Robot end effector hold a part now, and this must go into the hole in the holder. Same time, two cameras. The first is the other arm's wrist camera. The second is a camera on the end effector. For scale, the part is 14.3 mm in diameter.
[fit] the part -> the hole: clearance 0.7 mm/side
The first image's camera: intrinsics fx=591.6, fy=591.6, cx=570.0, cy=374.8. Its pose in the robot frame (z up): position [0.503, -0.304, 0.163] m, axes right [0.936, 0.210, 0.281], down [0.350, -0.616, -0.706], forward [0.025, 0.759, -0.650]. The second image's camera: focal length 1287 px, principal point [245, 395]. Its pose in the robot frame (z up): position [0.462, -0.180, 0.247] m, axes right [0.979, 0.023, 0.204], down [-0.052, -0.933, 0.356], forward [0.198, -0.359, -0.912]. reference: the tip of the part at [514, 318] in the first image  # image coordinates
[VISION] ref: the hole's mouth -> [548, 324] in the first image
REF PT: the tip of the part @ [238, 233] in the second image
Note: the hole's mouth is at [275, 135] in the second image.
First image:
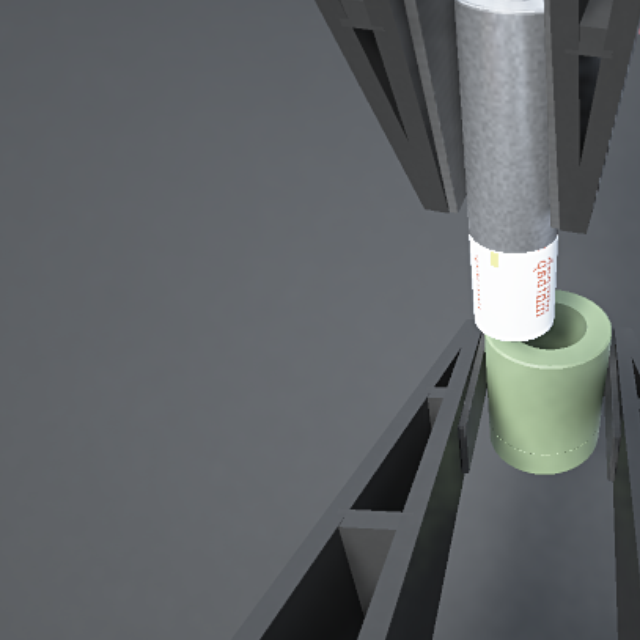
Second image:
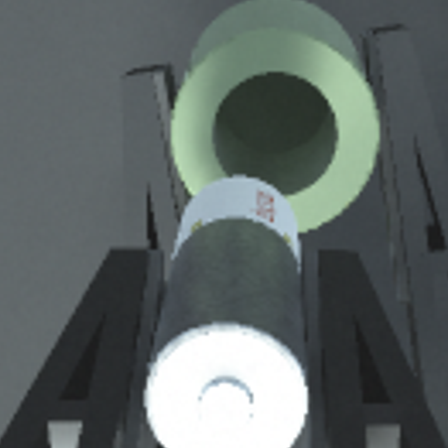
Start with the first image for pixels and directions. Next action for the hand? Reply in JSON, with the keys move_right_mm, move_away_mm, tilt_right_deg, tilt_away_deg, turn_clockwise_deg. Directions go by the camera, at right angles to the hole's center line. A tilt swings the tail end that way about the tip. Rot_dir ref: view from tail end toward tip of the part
{"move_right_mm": 6.5, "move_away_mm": 8.8, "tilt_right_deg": 0, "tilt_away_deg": 0, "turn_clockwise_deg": 0}
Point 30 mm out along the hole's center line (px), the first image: [554, 183]
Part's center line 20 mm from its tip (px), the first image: [513, 217]
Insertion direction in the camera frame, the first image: [-0.06, 0.73, 0.68]
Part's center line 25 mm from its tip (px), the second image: [233, 303]
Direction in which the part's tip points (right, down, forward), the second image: [0.02, -0.41, 0.91]
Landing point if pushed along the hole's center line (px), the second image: [240, 214]
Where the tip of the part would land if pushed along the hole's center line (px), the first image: [514, 352]
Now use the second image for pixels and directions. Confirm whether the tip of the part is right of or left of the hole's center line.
Left
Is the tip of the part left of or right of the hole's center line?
Left
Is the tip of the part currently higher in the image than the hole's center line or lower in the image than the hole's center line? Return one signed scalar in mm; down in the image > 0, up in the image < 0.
10.1
